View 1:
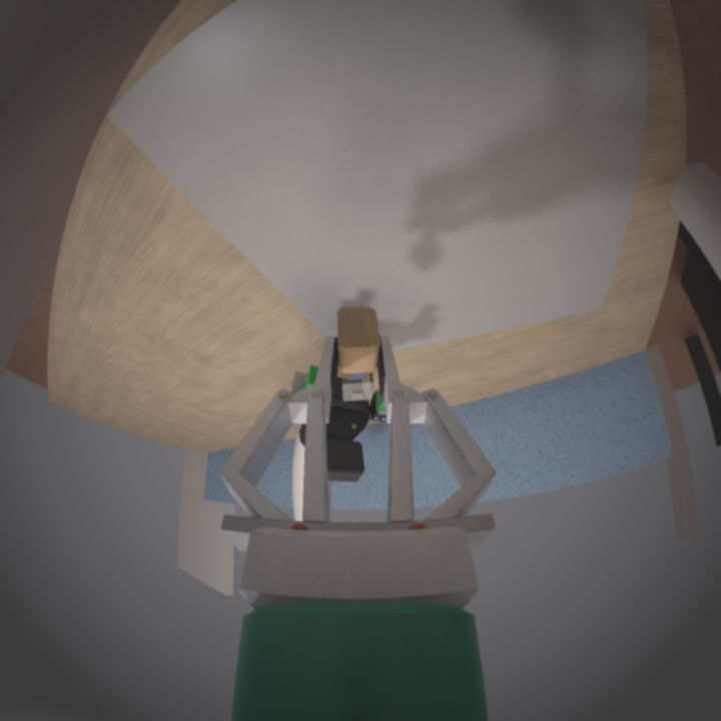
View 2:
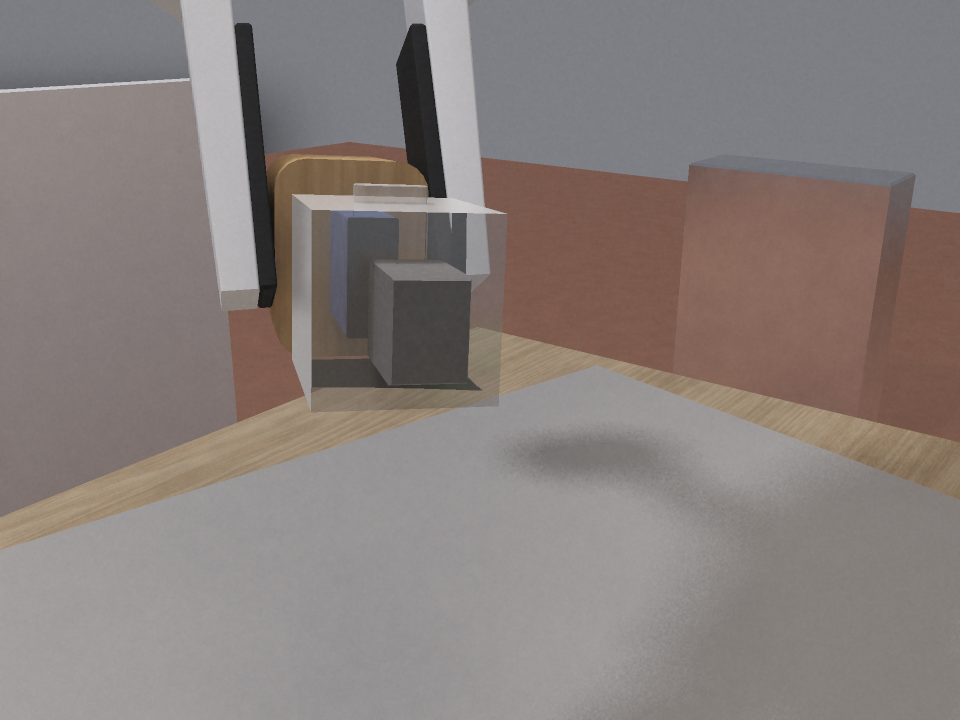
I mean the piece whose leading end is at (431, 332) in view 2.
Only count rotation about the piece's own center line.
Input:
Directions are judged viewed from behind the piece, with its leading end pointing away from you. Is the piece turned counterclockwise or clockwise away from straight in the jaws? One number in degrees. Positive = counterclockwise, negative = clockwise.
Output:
4
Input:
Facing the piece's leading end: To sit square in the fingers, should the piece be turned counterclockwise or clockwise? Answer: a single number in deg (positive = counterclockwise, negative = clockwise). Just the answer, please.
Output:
4
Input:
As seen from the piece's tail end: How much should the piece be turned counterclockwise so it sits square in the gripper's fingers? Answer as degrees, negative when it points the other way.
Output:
-4
